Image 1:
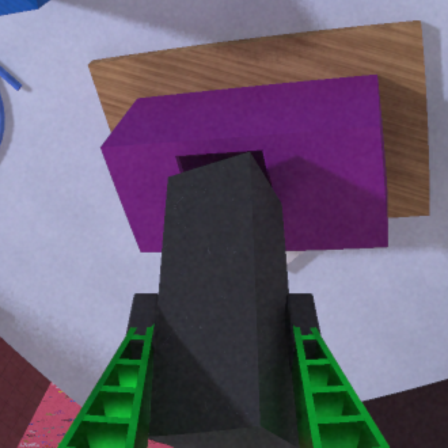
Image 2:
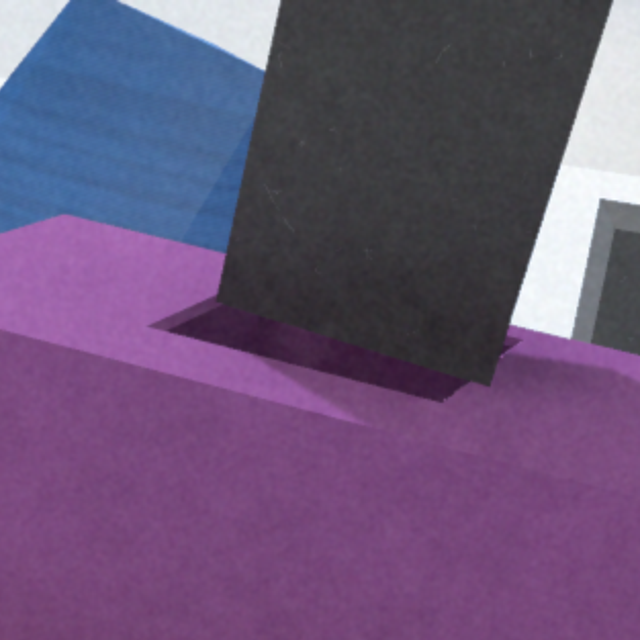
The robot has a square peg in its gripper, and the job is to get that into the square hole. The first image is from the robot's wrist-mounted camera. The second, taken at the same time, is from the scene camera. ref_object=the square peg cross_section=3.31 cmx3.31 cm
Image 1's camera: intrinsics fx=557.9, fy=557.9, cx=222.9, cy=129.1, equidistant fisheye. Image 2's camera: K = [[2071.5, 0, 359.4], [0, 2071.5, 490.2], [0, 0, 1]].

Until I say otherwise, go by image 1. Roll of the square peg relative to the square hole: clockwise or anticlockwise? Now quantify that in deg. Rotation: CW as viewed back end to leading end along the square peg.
anticlockwise, 10.4°
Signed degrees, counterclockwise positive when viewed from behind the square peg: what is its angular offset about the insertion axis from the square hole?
+10.4
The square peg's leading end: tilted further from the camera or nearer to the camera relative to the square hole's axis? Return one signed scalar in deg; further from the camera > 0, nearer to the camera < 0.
-9.8
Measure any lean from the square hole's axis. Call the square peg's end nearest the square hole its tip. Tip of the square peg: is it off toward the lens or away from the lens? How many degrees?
Toward the lens, 9.8°
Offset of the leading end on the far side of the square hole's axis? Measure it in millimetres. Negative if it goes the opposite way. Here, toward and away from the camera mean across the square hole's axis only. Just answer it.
-5.2
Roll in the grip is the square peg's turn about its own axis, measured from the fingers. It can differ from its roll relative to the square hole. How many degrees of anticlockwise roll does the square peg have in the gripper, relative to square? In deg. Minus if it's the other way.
+24.6
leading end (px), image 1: [226, 191]
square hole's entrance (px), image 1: [228, 190]
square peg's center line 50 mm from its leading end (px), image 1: [227, 307]
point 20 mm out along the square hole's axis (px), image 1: [216, 222]
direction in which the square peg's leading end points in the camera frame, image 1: [0.00, -0.70, 0.72]
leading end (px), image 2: [381, 275]
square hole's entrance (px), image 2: [343, 333]
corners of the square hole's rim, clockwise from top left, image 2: [157, 326], [265, 277], [514, 339], [436, 398]
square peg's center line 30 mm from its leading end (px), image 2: [440, 53]
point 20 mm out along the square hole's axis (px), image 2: [371, 170]
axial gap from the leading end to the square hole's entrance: 6.8 mm
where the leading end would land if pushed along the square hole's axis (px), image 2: [371, 329]
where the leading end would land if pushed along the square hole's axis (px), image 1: [230, 180]
